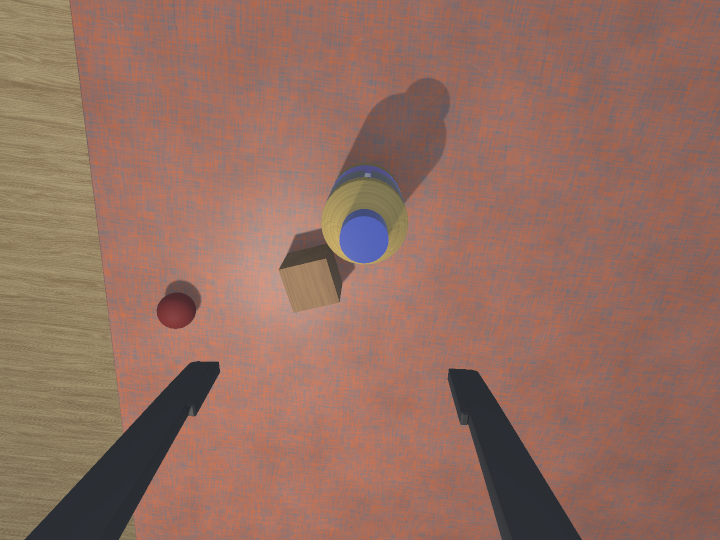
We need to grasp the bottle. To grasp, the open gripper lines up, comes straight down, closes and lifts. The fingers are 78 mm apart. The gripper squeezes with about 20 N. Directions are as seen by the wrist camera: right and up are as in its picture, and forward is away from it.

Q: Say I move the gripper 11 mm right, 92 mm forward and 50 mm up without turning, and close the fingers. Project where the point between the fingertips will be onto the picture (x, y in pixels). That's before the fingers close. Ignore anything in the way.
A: (364, 242)

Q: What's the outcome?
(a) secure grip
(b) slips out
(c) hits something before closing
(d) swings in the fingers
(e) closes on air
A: e

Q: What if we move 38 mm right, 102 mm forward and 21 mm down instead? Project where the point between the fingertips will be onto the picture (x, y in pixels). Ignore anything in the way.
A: (410, 363)

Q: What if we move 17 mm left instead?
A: (283, 369)
